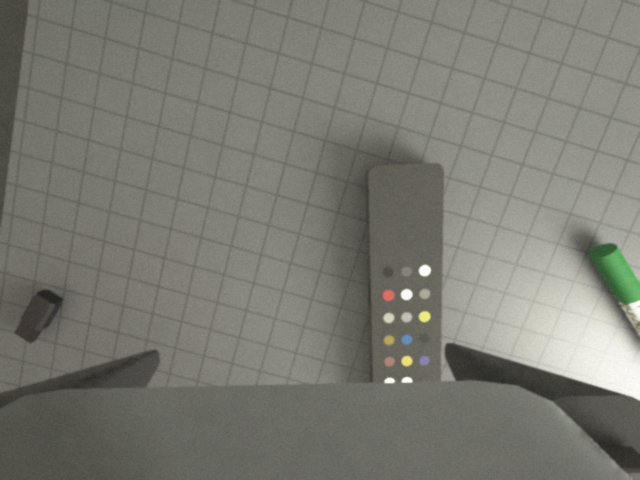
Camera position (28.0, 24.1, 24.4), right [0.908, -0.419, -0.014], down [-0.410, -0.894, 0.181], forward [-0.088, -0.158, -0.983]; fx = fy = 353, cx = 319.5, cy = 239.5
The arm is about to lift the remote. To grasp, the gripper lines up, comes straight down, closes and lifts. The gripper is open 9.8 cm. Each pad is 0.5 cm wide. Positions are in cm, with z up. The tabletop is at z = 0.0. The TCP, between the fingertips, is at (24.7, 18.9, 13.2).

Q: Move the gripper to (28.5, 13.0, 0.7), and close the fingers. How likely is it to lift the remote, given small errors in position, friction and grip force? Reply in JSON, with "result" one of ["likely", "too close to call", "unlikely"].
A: {"result": "likely"}

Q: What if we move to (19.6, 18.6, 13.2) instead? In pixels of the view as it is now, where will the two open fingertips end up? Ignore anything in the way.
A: (41, 418) and (313, 412)

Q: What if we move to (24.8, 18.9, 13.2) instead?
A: (161, 356) and (446, 349)

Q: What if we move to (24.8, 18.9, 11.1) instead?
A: (184, 330) and (429, 324)

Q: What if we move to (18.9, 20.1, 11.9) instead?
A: (31, 371) and (281, 366)

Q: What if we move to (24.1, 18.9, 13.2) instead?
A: (145, 363) and (428, 357)

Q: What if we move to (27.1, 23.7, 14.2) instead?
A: (133, 204) and (473, 194)

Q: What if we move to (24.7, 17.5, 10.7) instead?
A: (203, 355) and (437, 350)
